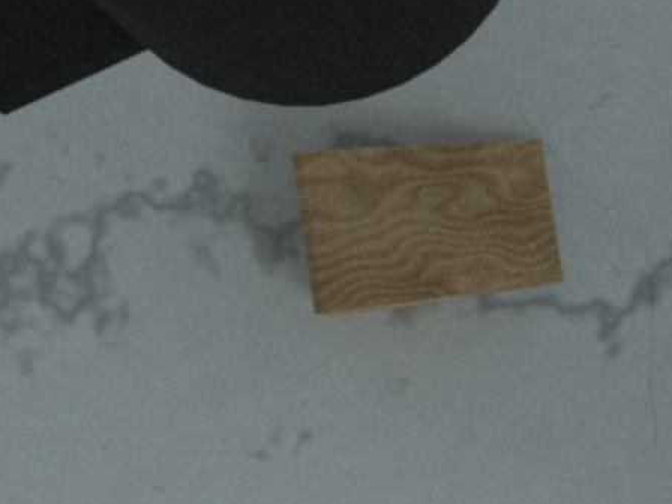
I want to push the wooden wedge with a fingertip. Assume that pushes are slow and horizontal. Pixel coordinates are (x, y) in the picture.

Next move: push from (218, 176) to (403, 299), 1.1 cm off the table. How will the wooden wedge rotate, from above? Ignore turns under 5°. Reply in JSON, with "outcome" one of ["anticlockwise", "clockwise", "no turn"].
{"outcome": "anticlockwise"}
